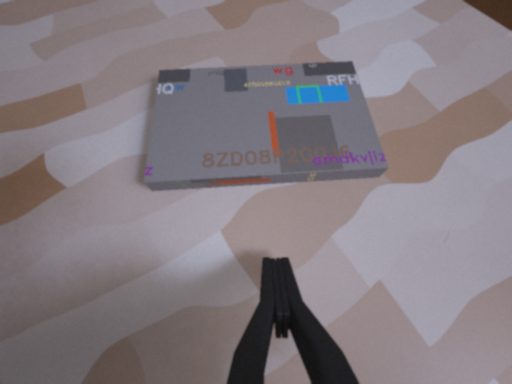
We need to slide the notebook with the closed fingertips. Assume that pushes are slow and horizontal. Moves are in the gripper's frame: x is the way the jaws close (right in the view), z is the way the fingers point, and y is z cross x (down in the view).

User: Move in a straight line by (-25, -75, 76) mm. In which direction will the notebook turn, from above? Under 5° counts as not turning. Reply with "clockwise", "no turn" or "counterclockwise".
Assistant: clockwise

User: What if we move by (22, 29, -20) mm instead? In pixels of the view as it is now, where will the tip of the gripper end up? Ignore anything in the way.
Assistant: (323, 347)

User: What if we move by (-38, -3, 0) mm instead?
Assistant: (199, 264)

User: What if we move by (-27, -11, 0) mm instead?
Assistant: (220, 249)
